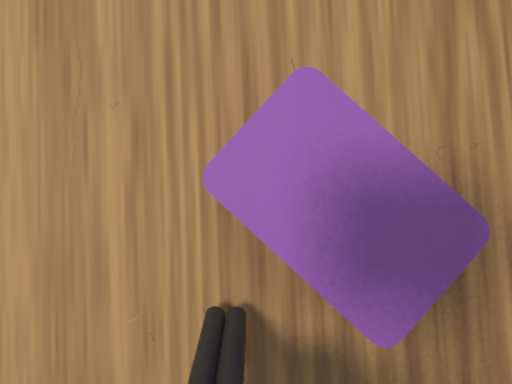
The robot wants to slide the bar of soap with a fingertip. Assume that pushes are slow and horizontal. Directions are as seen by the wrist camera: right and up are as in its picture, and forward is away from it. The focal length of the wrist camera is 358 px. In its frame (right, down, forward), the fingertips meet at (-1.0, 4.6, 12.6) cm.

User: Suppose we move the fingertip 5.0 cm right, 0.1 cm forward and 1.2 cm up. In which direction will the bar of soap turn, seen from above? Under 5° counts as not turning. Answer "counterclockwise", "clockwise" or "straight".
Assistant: counterclockwise

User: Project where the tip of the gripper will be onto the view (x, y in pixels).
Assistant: (368, 287)

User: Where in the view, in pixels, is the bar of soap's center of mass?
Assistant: (337, 204)

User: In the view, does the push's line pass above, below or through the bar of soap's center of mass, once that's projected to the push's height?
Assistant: Below it

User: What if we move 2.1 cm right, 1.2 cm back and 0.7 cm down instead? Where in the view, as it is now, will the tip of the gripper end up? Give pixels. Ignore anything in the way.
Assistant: (290, 357)

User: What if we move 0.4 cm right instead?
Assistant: (238, 324)

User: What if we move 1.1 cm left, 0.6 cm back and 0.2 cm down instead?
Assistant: (191, 335)

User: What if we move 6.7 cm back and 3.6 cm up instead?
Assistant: (191, 250)
